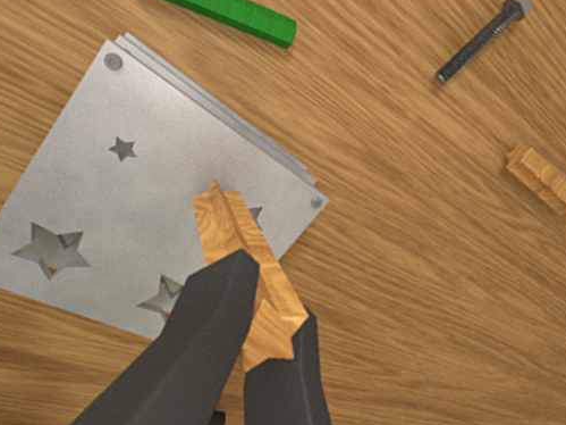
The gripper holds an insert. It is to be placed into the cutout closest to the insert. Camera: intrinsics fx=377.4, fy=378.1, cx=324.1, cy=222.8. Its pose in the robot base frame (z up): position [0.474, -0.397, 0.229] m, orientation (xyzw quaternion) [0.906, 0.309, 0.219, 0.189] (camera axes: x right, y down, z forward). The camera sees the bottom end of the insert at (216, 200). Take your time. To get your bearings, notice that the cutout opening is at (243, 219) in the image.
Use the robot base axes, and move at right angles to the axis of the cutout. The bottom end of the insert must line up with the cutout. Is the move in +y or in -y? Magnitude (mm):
-y, 2.7 mm

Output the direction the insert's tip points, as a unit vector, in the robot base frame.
[0.00, -0.14, -0.99]

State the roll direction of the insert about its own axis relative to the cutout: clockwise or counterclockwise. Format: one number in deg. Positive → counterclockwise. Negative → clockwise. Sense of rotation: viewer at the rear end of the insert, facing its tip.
-14

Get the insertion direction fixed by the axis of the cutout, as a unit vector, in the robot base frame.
[0.00, 0.00, -1.00]

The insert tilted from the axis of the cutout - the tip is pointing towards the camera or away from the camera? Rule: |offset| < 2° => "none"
away

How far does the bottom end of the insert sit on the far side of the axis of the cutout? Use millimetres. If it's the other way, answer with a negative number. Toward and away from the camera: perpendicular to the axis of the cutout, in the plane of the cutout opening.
-14.5

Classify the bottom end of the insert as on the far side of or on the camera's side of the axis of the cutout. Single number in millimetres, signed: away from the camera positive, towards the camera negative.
-14.5

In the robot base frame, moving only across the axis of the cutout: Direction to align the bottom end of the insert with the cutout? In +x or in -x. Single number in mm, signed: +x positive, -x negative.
18.3

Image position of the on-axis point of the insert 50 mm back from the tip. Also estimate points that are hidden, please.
(232, 244)

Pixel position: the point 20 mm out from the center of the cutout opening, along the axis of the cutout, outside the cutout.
(247, 239)

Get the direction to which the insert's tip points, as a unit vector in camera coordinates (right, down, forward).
[-0.36, -0.37, 0.85]

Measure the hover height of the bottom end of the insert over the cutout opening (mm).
3.3 mm

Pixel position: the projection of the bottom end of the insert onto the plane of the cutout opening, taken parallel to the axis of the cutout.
(216, 197)

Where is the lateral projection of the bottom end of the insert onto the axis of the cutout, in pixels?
(244, 222)

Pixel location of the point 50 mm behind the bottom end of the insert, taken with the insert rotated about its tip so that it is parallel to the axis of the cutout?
(222, 258)
